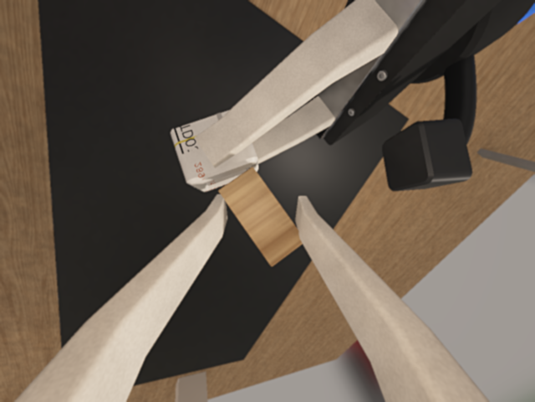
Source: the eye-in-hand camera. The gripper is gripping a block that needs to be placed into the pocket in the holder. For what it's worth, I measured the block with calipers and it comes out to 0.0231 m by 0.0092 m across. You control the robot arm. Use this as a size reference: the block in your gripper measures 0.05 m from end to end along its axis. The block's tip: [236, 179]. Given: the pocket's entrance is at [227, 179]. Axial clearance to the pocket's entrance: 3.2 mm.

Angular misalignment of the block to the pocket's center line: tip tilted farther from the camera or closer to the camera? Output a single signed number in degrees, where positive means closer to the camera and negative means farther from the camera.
2

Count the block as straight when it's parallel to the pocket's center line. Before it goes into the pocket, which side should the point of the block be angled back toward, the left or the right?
It should be angled back toward the right.

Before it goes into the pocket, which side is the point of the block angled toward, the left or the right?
It's angled toward the left.

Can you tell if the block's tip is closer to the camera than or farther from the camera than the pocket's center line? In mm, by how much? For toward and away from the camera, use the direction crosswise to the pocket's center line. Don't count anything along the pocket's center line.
Hard to tell from this view: somewhere between 11 mm closer and 1 mm closer. I'd look again from closer, or from another side.

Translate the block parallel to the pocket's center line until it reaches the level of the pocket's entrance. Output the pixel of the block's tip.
[234, 174]

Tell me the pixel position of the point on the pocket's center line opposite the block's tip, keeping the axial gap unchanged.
[229, 184]
